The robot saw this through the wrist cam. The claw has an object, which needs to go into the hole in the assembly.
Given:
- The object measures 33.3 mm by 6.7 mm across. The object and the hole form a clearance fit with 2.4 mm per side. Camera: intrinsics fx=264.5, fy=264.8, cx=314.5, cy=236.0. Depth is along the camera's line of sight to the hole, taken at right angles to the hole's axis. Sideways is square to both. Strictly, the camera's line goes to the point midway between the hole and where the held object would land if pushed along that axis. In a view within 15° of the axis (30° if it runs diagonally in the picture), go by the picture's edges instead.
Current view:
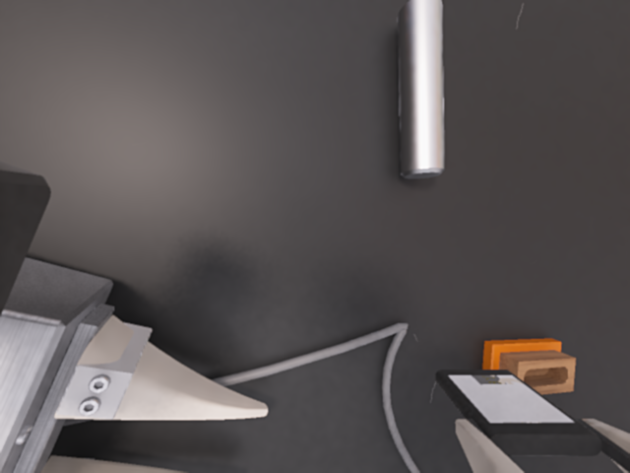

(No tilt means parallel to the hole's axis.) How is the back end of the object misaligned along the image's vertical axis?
Tilted down
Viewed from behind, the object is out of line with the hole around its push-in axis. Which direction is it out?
Counterclockwise
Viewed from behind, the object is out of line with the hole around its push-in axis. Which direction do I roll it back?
Clockwise
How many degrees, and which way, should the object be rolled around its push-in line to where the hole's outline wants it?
5° clockwise.
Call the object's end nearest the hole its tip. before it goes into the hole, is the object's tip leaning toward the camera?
no
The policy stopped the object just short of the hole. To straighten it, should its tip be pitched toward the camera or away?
Its tip should be pitched toward the camera.
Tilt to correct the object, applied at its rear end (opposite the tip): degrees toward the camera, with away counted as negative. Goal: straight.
-14°
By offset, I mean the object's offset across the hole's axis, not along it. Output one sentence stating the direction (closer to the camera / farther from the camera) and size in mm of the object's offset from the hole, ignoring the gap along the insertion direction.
The object is 93.0 mm closer to the camera.
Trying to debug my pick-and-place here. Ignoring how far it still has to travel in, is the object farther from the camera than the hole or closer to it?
Closer
